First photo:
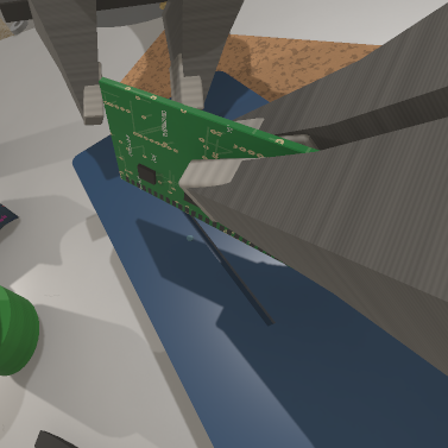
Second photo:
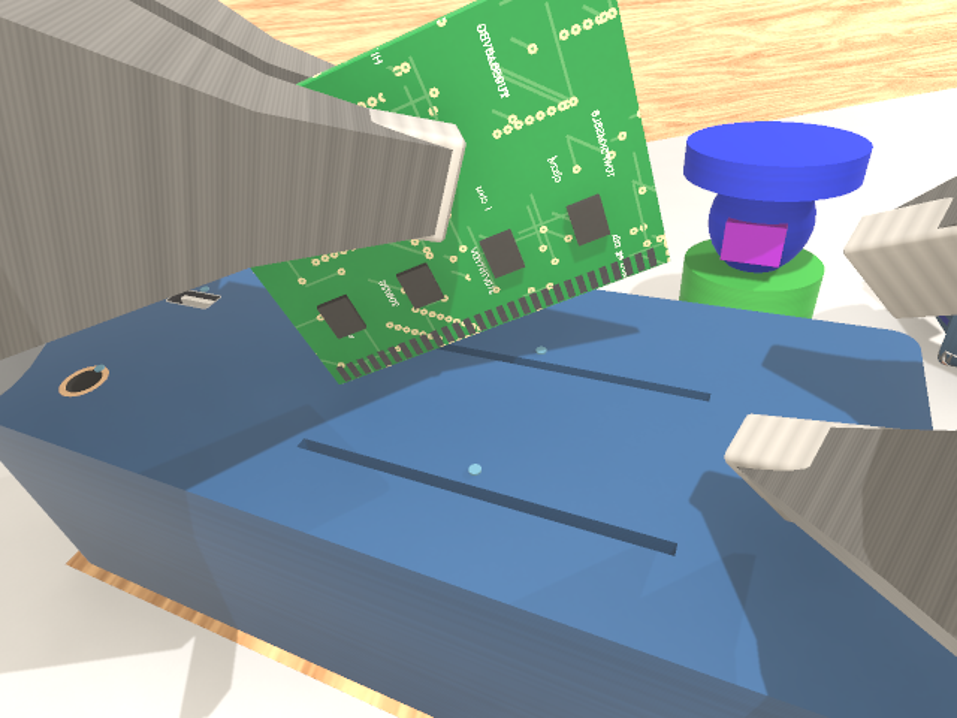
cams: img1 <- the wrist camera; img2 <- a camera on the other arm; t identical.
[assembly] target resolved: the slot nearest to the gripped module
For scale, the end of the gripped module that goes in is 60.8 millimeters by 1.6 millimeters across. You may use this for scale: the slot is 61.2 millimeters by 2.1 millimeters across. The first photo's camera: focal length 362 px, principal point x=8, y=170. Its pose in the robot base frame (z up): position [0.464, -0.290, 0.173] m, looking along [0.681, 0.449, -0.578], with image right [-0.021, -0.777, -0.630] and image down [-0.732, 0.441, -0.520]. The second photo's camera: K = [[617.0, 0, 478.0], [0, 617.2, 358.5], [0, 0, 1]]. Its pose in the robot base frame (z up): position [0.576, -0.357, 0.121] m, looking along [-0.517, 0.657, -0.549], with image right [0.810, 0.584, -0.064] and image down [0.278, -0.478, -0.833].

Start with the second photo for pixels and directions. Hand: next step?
Tilt the gripped module's back end 15 degrees to the right and 4 degrees away from the viewer, pivoting on its leading end. Roll it 30 degrees clockwise, as seen from its back end. Move the gripped module 5.9 mm to the right and 0.6 mm away from the viewer. Then slide it straight in.
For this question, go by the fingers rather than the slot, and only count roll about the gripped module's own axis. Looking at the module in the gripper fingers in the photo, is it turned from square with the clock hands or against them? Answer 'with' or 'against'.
with
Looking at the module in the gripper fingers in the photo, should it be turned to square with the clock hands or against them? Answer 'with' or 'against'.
against
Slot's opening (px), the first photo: x=201, y=232
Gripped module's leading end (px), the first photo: x=213, y=224
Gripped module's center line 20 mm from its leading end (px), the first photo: x=221, y=192
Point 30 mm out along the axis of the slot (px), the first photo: x=176, y=179
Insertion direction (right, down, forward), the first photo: [0.55, 0.58, 0.61]
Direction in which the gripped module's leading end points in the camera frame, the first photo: [0.36, 0.51, 0.78]
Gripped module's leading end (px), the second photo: x=497, y=323
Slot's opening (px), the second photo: x=534, y=364
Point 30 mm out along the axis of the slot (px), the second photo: x=524, y=212
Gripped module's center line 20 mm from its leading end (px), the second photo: x=452, y=229
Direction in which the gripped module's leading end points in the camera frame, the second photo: [0.36, 0.68, 0.64]
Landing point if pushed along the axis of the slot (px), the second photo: x=502, y=368
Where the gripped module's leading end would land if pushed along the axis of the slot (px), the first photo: x=220, y=240
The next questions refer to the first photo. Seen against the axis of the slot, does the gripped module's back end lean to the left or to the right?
Right
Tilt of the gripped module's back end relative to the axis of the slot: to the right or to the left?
Right
